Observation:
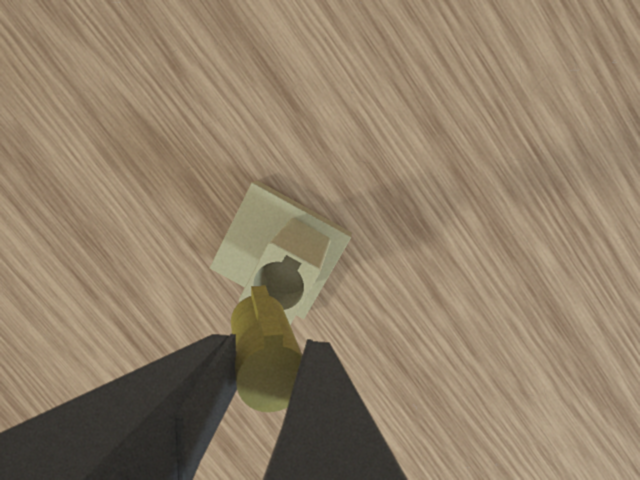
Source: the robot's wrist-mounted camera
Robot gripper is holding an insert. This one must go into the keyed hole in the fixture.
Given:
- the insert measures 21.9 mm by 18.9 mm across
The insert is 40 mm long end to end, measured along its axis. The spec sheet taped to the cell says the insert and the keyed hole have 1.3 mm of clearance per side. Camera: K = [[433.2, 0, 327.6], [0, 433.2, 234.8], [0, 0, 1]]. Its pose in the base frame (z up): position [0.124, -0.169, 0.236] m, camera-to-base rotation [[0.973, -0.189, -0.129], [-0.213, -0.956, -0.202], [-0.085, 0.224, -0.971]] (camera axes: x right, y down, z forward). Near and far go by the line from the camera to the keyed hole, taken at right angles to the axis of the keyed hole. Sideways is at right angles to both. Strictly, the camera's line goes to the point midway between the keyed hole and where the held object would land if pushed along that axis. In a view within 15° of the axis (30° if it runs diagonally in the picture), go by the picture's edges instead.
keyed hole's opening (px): [278, 286]
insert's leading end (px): [258, 320]
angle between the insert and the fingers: 19 degrees
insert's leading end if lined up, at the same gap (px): [260, 316]
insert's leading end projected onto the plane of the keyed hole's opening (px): [276, 288]
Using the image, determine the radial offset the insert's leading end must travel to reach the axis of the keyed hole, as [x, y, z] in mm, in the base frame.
[1.2, 1.0, 0.0]
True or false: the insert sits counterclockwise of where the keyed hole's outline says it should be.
True.
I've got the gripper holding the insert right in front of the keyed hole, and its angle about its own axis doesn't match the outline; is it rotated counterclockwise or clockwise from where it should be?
It's rotated 27° counterclockwise from where it should be.
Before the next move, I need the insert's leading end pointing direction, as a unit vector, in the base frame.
[-0.33, 0.06, -0.94]
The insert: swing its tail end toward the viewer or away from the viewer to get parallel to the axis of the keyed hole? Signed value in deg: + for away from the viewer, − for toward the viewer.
11
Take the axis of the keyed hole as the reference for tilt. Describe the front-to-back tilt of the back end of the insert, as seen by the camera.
Leaning toward the camera
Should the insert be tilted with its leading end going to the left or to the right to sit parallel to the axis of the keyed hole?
right
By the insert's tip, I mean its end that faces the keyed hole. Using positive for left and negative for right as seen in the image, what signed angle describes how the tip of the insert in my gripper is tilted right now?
16°
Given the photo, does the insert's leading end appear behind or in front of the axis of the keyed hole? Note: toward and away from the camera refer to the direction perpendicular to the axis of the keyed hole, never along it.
behind
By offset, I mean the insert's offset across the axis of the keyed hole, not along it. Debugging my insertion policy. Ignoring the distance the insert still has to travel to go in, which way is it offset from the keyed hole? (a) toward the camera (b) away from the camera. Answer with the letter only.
b
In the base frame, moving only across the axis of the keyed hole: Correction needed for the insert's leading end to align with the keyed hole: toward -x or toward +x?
+x
